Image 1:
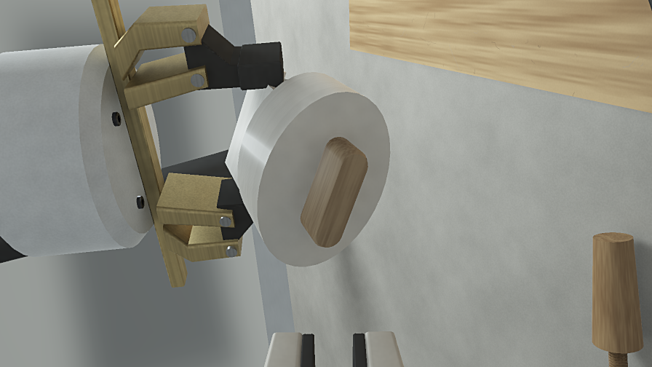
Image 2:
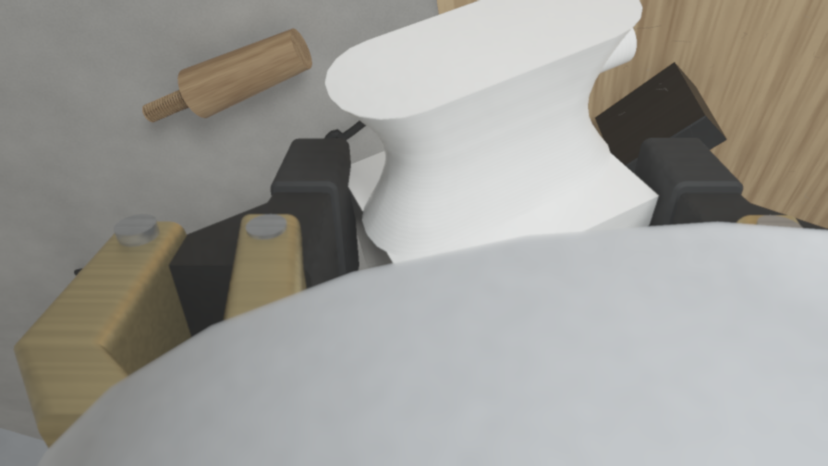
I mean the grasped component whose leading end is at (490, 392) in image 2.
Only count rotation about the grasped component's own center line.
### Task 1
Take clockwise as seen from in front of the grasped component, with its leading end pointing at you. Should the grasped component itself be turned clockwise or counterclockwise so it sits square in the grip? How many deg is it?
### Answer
Counterclockwise, 27°
